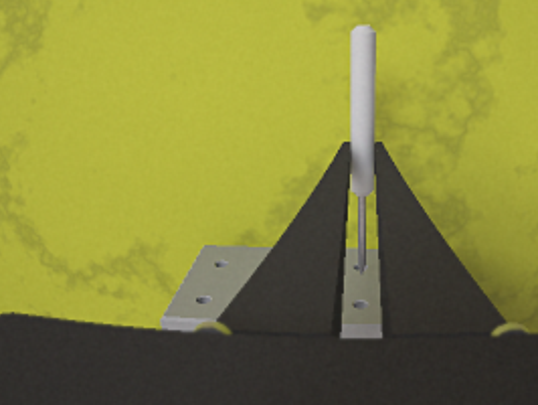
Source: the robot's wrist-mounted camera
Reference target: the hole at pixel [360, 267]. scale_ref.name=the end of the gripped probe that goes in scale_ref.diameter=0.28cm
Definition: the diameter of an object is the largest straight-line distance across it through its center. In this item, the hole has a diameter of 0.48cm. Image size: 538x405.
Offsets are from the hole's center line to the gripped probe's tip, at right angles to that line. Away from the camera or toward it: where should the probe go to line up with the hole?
Away from it
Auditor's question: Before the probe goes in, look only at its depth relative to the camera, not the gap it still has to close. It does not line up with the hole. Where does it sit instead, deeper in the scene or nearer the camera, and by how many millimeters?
Nearer the camera, 17.1 mm
